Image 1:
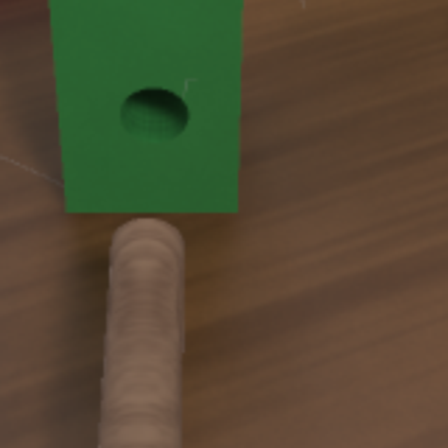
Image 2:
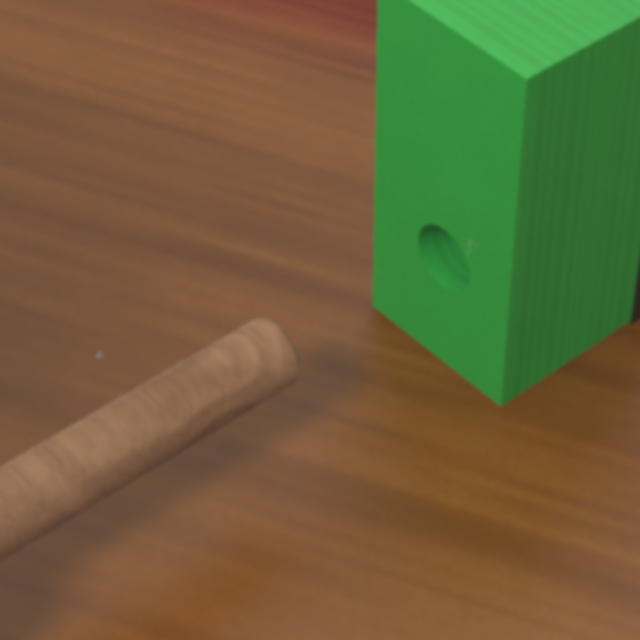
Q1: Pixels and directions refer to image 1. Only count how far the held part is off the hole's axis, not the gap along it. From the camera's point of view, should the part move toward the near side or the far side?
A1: Toward the far side.
